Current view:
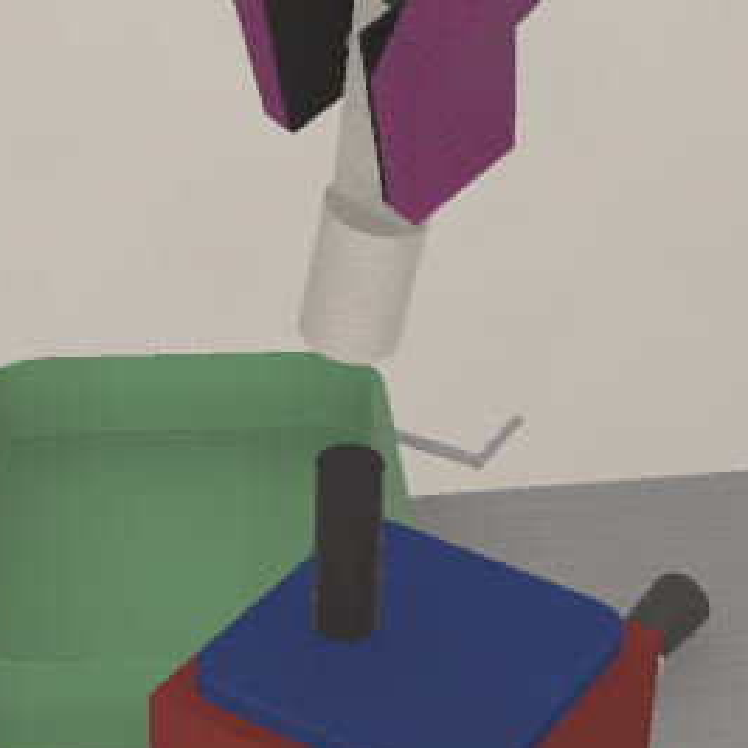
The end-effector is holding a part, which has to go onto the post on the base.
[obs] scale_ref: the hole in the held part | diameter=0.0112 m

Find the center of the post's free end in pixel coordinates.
(350, 462)
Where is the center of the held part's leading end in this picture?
(348, 332)
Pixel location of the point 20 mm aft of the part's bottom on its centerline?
(375, 216)
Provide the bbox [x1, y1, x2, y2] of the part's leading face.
[297, 300, 399, 365]
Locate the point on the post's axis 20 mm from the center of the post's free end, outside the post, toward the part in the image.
(353, 346)
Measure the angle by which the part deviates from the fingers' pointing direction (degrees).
23°
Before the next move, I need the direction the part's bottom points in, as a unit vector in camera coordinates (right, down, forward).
[-0.20, 0.77, 0.60]
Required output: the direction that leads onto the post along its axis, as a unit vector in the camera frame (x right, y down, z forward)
[-0.04, 0.86, 0.50]
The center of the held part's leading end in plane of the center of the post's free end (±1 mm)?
No
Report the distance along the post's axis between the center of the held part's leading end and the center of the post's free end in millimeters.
27.8 mm
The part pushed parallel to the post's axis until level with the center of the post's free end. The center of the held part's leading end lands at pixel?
(343, 497)
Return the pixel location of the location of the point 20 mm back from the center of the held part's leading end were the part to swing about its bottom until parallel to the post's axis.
(352, 203)
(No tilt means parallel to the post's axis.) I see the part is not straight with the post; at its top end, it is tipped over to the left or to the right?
It is tipped to the right.
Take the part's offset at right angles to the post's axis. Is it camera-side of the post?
Yes.
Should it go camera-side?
No.
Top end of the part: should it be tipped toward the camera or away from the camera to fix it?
away
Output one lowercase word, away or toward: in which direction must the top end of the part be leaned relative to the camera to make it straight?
away
